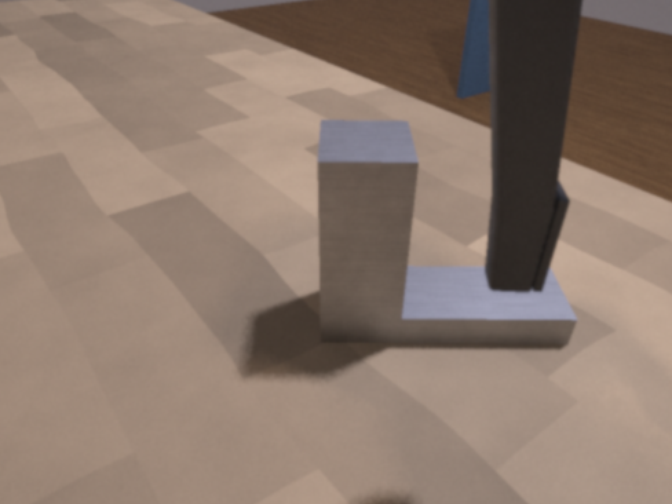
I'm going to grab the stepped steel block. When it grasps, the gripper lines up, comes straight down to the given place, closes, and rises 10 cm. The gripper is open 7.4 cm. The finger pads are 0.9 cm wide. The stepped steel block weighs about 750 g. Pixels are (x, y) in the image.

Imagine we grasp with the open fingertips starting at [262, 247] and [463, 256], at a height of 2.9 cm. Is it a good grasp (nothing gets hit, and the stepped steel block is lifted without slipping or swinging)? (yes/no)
yes
